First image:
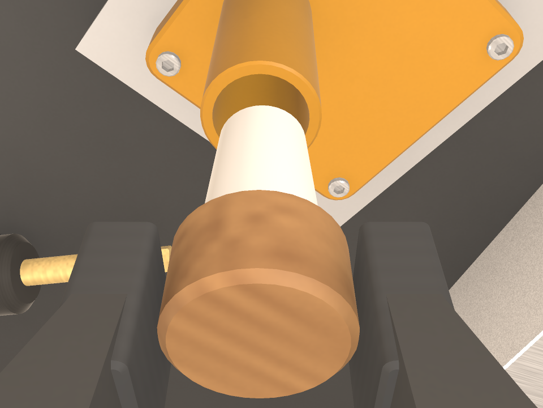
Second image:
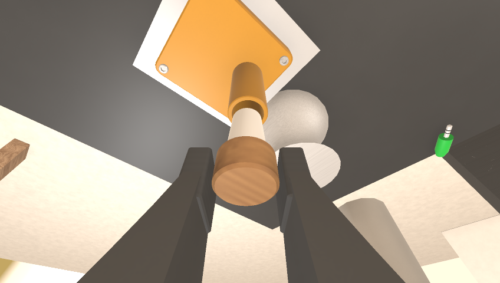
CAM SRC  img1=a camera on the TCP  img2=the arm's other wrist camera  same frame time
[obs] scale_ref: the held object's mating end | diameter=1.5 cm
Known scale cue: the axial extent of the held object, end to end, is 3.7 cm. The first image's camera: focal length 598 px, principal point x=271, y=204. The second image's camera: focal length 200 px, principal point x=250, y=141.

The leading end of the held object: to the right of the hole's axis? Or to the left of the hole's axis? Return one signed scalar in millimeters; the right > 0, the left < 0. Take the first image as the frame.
0.5
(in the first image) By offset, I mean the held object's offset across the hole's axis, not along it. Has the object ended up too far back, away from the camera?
Yes
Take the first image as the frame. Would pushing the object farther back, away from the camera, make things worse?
Yes
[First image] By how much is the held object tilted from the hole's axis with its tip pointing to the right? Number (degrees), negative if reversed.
-0.9
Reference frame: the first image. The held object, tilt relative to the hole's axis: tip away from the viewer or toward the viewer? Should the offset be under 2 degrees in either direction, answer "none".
none
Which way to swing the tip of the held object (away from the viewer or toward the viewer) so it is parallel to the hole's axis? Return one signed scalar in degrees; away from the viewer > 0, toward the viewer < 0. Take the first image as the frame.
1.4
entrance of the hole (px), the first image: x=260, y=118
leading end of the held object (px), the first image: x=262, y=143
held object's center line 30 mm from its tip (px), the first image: x=259, y=294
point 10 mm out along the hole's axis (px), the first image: x=258, y=154
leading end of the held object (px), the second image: x=247, y=120
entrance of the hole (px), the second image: x=247, y=114
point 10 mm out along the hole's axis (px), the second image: x=247, y=127
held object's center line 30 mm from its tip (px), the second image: x=245, y=171
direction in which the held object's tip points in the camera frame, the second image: [0.00, -0.64, 0.77]
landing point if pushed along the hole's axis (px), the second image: x=246, y=113
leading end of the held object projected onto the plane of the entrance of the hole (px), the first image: x=263, y=122
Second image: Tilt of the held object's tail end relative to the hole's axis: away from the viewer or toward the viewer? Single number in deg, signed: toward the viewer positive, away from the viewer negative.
1.4
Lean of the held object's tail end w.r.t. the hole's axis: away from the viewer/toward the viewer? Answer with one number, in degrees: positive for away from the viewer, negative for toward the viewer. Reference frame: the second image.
-1.4
